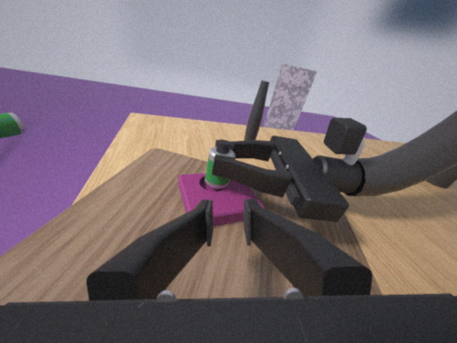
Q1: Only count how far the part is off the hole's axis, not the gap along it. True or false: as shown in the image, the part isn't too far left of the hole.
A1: True
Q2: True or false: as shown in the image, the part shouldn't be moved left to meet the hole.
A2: False
